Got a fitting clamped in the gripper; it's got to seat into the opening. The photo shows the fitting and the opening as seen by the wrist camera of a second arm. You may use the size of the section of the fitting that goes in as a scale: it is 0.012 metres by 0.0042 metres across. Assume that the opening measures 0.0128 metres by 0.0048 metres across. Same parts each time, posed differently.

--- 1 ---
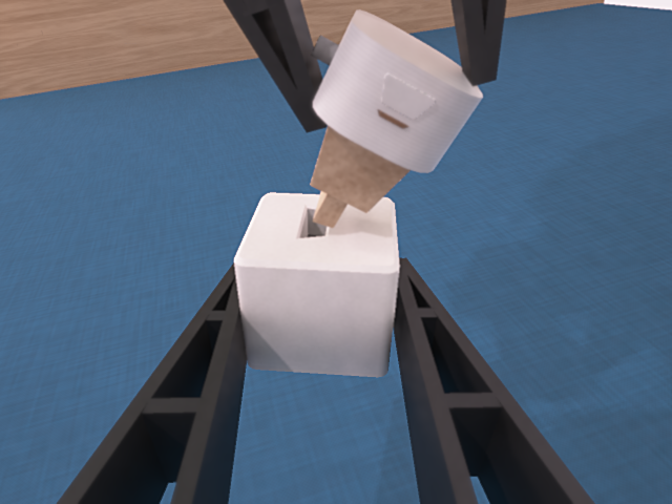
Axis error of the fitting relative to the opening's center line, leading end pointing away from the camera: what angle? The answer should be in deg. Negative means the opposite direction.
3
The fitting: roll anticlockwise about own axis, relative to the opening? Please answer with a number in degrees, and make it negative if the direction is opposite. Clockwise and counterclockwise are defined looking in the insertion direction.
-2
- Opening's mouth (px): [315, 221]

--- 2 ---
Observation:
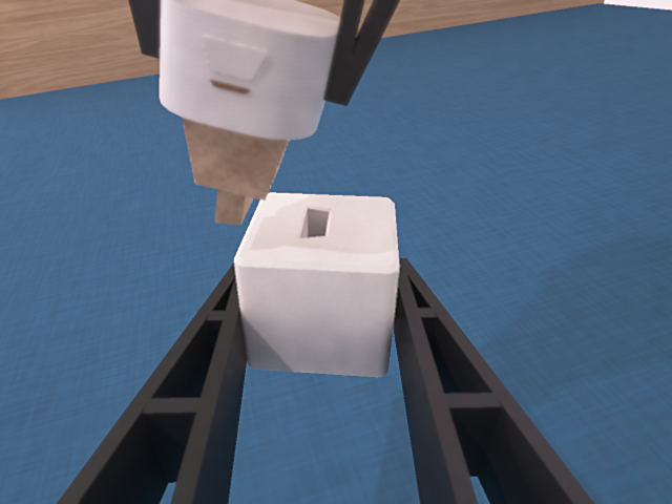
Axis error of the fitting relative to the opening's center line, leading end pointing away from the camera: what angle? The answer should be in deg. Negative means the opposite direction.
3
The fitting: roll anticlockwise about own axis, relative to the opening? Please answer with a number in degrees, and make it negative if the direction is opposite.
0
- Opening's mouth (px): [315, 221]

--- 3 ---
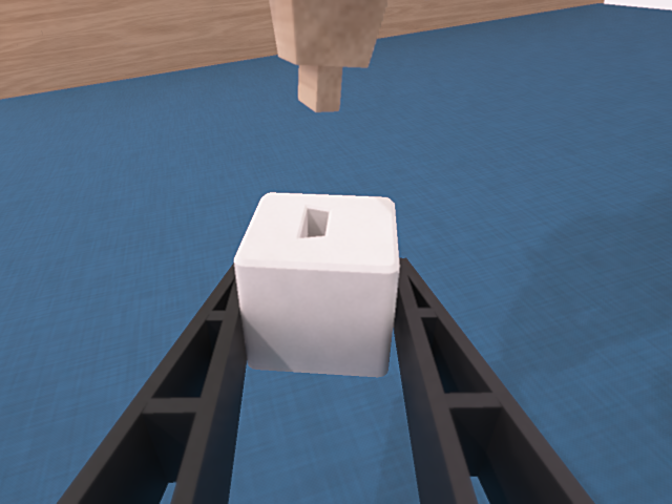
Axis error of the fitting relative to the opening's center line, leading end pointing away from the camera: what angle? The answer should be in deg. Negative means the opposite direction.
-7
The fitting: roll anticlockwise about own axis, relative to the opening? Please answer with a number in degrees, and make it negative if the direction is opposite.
21
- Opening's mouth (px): [315, 221]

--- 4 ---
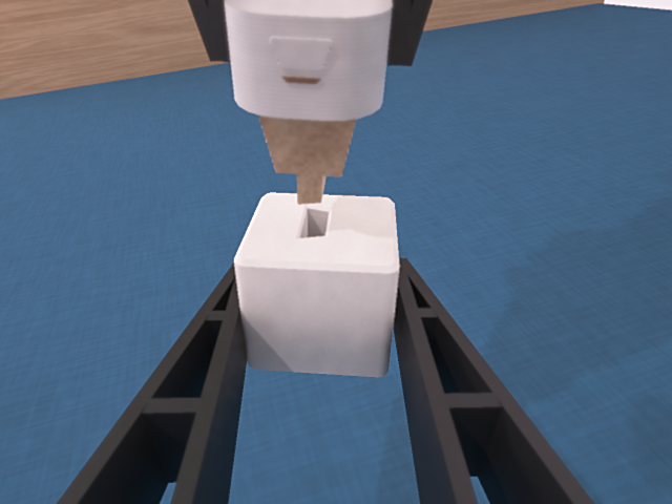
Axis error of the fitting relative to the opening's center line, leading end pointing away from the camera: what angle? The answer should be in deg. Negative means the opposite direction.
7
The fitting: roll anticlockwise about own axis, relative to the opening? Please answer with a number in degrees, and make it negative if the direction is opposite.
0
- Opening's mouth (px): [315, 221]

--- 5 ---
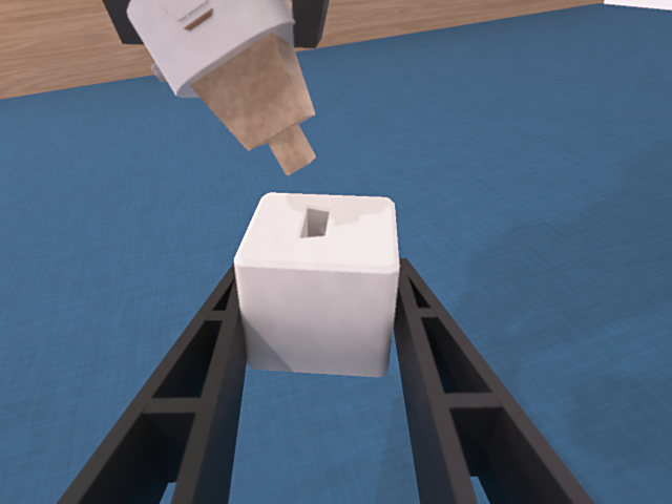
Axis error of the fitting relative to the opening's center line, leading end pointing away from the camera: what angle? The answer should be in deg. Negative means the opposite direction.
-20
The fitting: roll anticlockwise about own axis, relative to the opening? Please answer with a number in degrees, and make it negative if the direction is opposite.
3
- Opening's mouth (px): [315, 221]

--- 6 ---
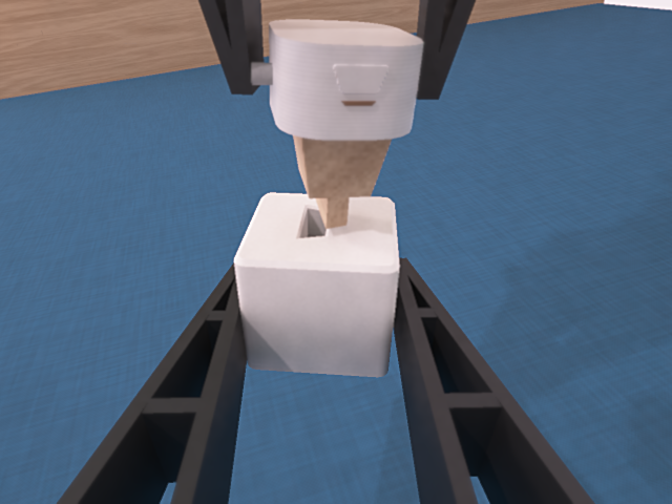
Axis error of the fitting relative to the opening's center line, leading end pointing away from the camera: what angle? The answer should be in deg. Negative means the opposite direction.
-1
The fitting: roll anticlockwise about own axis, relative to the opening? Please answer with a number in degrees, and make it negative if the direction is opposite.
15
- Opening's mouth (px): [315, 221]

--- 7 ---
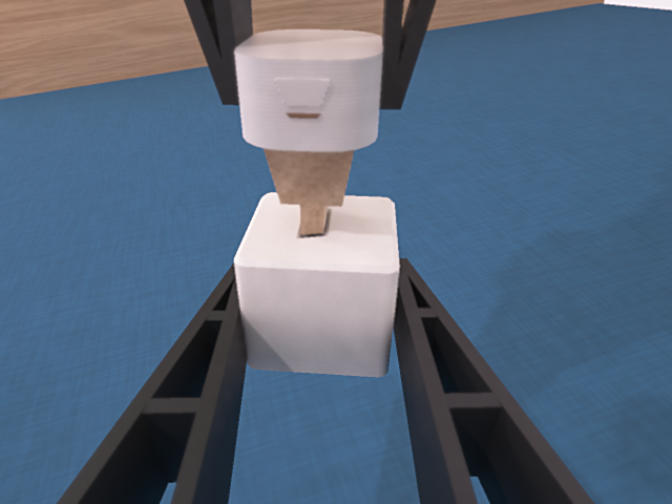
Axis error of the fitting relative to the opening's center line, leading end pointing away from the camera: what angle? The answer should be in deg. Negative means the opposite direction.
0
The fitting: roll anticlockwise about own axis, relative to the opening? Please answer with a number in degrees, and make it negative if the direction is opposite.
0
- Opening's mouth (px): [315, 221]
